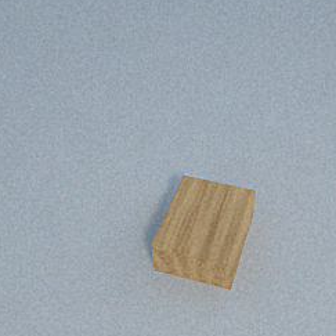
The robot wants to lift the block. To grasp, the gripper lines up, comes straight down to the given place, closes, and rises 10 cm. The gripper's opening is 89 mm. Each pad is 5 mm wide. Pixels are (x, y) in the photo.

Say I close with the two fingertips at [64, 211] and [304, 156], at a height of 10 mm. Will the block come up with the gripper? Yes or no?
No
